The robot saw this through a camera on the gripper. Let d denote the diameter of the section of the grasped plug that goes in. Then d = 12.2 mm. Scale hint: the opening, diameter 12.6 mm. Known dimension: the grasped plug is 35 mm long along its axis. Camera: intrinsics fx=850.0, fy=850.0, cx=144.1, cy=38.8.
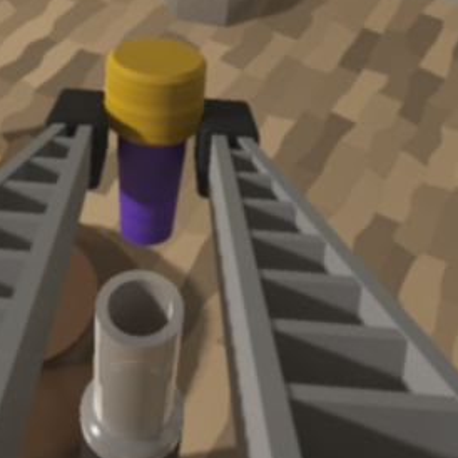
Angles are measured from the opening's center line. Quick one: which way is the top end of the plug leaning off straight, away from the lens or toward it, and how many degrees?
Away from the lens, 15°
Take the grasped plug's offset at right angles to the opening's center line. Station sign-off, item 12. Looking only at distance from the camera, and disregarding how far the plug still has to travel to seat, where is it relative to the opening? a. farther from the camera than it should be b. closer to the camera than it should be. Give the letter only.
a
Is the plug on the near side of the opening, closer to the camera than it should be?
No
